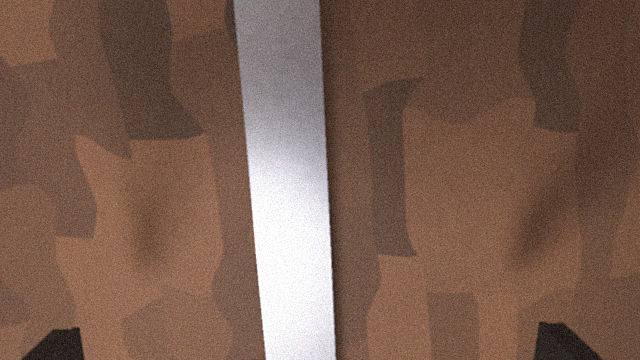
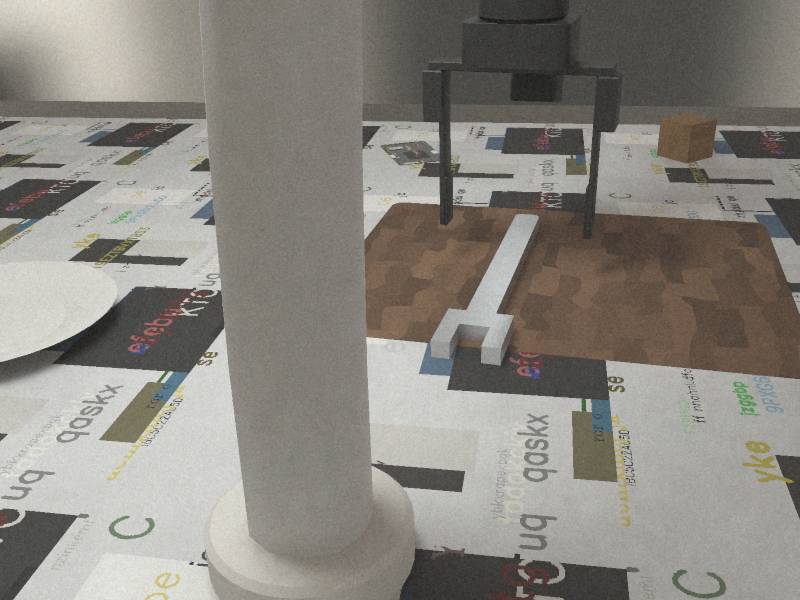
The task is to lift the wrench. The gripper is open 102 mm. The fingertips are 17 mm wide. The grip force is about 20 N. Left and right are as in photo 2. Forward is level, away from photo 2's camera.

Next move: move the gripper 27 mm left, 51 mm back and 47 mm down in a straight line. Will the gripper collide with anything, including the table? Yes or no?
Yes
